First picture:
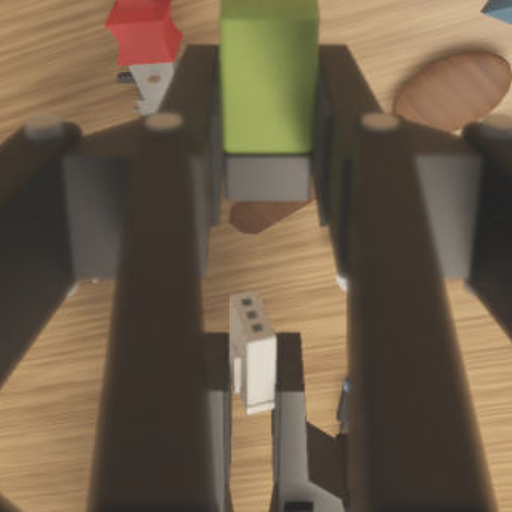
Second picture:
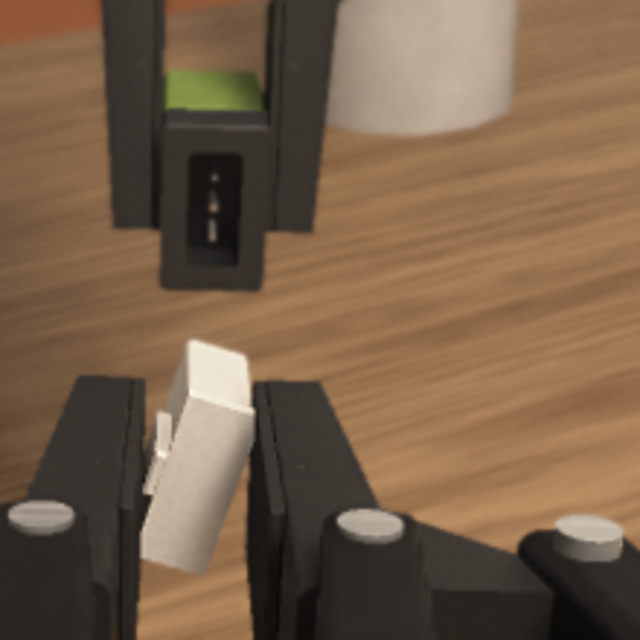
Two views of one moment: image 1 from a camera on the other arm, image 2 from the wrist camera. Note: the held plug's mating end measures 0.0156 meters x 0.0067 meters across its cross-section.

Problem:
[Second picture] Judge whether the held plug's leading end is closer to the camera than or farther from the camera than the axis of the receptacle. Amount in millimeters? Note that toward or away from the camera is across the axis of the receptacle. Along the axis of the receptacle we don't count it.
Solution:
farther, 7.0 mm

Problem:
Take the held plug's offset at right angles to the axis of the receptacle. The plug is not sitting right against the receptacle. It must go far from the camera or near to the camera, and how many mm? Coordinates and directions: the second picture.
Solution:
Near to the camera, by 7.0 mm.

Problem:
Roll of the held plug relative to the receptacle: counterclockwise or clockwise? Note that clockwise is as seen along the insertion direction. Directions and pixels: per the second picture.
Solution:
clockwise

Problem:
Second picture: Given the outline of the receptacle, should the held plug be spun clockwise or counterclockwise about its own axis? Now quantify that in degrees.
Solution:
counterclockwise, 17 deg

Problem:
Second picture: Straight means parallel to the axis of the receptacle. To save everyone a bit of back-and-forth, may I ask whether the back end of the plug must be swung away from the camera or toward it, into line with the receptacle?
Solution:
Away

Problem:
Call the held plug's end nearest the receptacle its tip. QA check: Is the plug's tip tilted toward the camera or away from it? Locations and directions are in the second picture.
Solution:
The tip is tilted 5° away from the camera.

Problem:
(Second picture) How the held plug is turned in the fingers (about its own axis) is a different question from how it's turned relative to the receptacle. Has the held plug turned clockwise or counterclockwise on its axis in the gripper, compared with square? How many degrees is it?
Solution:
clockwise, 17 deg
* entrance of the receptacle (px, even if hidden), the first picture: [266, 158]
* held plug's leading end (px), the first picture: [252, 314]
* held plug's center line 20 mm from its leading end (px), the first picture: [251, 378]
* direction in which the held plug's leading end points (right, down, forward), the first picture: [0.00, -0.88, -0.48]
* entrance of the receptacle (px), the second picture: [213, 211]
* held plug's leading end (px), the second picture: [195, 412]
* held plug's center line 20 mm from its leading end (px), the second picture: [196, 482]
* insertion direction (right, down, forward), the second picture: [0.02, -0.44, 0.90]
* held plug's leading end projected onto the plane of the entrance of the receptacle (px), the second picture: [192, 260]
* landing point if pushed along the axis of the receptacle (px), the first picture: [251, 135]
